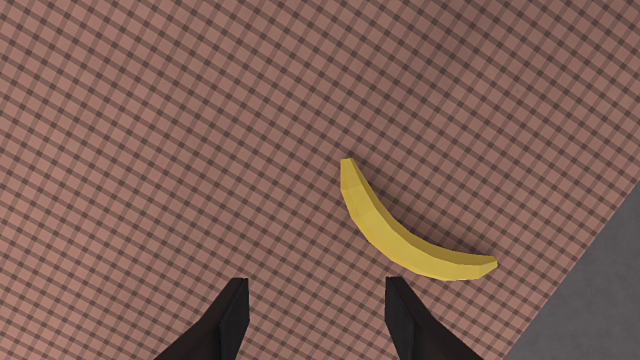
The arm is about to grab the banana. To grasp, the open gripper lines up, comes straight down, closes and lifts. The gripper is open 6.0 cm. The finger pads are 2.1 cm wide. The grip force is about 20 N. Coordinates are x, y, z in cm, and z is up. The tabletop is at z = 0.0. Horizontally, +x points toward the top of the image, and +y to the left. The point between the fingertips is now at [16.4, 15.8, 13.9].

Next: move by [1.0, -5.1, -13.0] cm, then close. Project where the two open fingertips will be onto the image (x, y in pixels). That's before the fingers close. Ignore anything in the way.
[339, 209] and [405, 208]

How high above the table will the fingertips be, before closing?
0.9 cm

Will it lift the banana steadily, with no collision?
Yes
